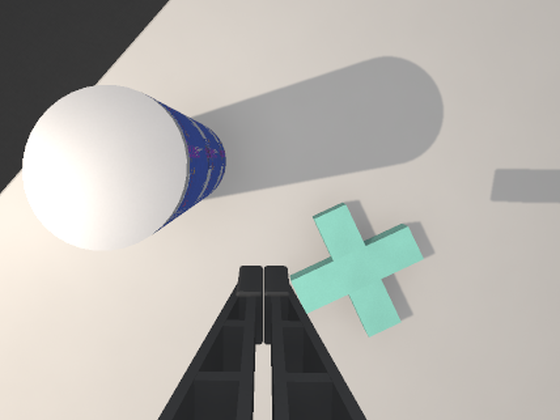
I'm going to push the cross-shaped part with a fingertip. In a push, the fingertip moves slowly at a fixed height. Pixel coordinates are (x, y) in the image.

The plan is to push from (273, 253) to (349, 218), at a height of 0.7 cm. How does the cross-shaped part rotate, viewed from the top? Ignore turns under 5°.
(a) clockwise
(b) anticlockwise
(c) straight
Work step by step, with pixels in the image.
In the image, it goes mostly right.
The center of mass is at (355, 267).
The push's line passes above the center of mass.
Pushing right, above the center of mass, turns it clockwise.
Answer: a
